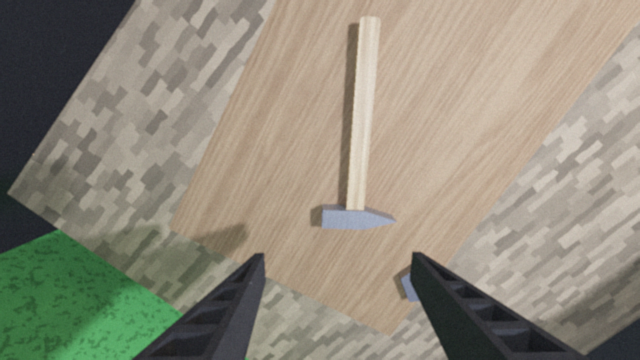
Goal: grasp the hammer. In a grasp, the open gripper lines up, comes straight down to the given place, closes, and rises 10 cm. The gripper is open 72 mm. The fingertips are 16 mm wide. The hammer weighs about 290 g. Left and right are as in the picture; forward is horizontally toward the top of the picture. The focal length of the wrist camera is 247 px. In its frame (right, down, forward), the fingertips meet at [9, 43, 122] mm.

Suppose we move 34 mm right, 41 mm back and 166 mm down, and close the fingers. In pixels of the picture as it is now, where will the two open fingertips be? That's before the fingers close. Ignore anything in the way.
[324, 215] and [385, 215]

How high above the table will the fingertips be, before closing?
7 mm

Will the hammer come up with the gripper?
No.
